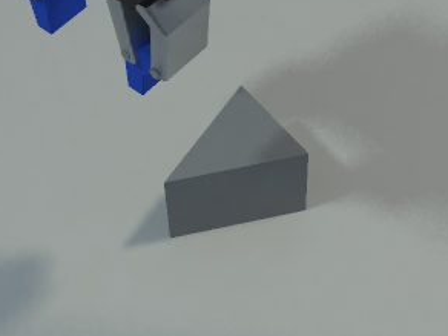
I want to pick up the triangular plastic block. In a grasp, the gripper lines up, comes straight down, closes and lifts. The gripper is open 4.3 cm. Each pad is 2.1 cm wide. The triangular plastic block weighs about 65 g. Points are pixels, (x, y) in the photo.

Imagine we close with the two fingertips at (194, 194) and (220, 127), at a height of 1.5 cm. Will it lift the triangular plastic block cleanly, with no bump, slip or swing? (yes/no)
no
